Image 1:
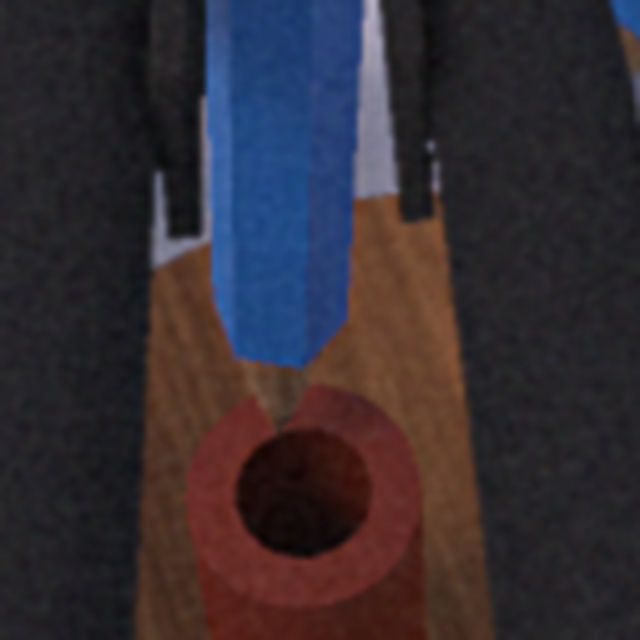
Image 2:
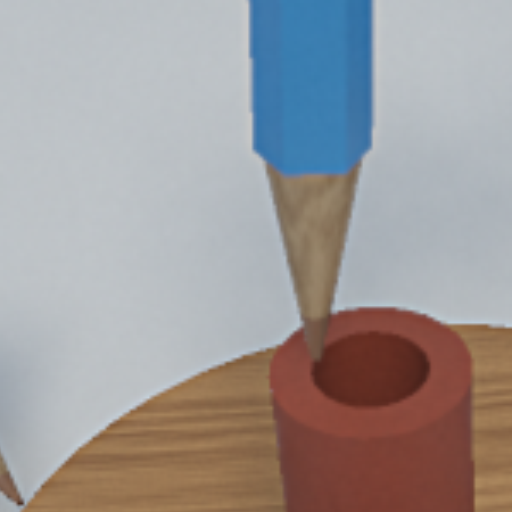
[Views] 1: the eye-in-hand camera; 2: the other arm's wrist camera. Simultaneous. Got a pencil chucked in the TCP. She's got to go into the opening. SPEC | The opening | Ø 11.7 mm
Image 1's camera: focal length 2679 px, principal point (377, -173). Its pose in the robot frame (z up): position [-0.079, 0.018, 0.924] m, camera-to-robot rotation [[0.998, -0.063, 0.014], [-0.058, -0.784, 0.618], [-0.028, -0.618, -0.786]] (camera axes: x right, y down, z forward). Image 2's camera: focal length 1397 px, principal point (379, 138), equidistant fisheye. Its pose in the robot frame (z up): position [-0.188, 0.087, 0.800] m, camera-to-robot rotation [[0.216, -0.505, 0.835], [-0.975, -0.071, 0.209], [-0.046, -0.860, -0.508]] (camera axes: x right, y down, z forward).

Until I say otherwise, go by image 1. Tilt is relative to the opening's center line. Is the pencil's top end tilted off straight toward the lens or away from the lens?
Toward the lens, 3 degrees.
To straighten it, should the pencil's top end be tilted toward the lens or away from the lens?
Away from the lens, 3 degrees.
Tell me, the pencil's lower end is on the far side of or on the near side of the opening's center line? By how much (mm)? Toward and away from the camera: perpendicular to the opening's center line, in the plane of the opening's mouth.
Far side, 5.0 mm
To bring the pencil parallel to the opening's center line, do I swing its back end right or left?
Left
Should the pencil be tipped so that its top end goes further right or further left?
left
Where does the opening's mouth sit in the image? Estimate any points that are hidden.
(303, 492)
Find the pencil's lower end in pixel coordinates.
(278, 427)
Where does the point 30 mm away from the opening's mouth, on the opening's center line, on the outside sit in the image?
(283, 322)
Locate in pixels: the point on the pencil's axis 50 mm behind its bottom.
(281, 137)
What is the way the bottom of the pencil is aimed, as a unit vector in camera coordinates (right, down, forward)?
[-0.03, 0.58, 0.81]
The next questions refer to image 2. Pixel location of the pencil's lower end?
(315, 357)
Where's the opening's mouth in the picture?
(370, 368)
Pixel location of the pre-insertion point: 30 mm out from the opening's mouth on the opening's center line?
(353, 100)
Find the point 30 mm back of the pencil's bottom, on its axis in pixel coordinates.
(312, 76)
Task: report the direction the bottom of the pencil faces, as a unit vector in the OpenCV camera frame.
[-0.01, 0.88, 0.47]
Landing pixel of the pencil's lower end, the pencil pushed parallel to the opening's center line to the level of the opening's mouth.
(317, 374)
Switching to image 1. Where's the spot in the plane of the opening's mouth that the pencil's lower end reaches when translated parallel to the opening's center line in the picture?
(280, 439)
